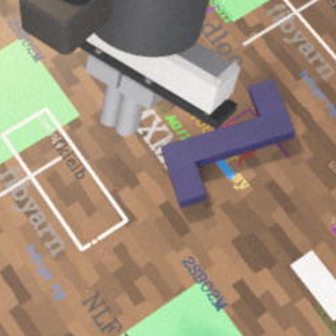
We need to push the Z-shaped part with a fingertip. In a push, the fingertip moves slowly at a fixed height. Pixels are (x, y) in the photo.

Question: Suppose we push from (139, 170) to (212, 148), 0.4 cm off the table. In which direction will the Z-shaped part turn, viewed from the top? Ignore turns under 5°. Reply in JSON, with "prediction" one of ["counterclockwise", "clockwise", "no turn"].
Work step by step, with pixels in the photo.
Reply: In the photo, it goes mostly right.
The center of mass is at (227, 142).
The push's line passes through the center of mass.
Pushing right, through the center of mass, slides it with almost no turn.
Answer: {"prediction": "no turn"}
